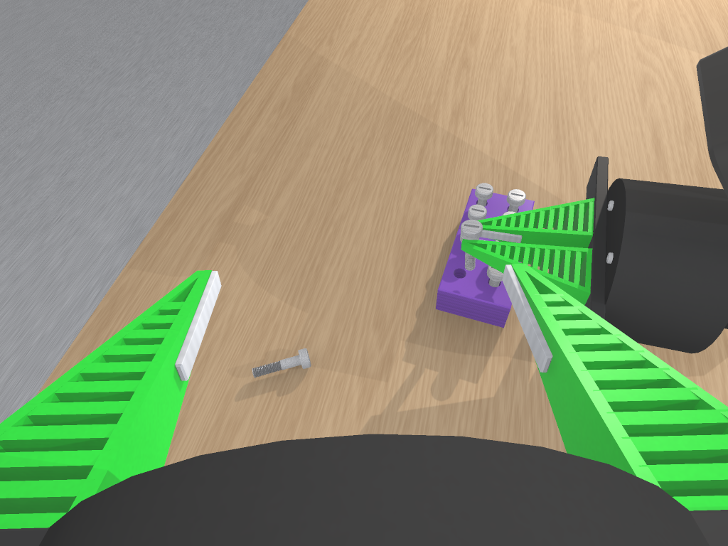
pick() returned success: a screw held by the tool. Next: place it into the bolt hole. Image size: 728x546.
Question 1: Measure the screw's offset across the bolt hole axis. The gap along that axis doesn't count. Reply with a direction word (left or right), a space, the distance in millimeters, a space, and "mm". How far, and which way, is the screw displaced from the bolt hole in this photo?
right 5.0 mm
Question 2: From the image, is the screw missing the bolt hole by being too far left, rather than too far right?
No
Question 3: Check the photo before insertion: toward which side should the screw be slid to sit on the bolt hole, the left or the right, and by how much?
The left, 5.0 mm
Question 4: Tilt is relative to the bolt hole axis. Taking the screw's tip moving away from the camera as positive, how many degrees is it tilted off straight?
-3°
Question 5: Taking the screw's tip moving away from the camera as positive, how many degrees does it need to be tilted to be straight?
3°
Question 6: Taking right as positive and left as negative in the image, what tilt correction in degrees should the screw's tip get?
-6°
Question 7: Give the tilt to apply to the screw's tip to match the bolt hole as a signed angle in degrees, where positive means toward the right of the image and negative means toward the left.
-6°
